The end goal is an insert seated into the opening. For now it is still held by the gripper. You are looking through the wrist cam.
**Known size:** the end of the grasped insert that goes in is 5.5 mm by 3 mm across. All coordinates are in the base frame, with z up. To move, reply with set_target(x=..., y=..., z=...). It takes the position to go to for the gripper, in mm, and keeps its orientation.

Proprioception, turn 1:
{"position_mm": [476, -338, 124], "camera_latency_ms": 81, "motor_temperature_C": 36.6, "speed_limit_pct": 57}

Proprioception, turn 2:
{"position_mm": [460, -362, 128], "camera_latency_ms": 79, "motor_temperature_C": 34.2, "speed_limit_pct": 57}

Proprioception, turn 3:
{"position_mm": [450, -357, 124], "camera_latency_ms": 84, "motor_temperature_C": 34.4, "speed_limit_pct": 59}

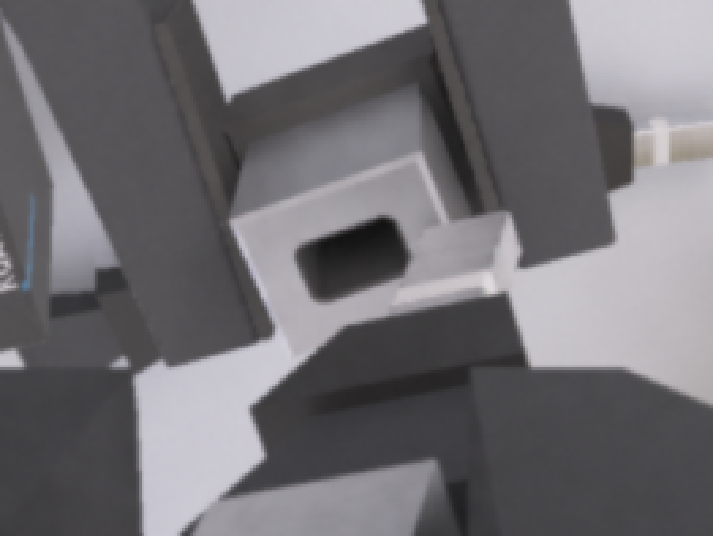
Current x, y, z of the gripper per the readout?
[450, -357, 124]
